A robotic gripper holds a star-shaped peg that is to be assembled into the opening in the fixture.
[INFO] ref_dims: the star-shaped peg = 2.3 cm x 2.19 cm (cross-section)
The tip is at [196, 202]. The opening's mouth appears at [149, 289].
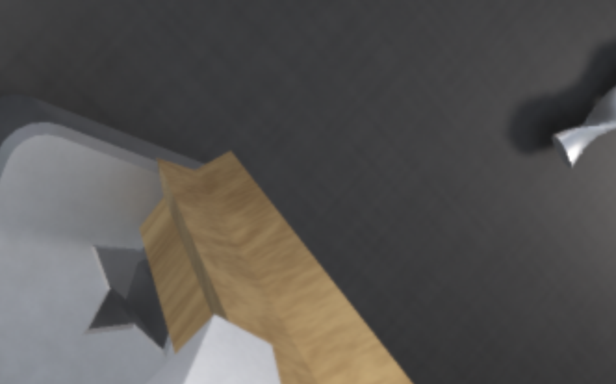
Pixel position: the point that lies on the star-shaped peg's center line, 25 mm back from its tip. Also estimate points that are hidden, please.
[217, 242]

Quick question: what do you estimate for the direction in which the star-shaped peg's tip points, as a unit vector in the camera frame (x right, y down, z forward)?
[-0.20, -0.28, 0.94]

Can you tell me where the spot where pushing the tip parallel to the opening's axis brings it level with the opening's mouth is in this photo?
[193, 200]

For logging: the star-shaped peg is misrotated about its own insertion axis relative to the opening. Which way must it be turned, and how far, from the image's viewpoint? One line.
counterclockwise 8 degrees

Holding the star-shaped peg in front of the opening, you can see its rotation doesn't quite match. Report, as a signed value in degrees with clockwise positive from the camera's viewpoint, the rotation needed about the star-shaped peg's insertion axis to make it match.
-8 degrees

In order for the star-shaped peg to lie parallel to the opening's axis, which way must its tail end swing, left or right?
right

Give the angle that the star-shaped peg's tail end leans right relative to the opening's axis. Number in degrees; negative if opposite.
-11

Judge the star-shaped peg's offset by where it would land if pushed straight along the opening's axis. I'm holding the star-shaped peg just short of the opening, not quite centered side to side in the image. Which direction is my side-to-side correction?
Leftward.

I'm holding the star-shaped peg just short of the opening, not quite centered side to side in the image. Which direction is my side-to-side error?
Rightward.

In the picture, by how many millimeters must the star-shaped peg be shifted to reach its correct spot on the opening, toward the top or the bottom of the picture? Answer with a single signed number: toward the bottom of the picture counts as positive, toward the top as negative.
+17.2 mm

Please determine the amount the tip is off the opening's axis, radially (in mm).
19.6
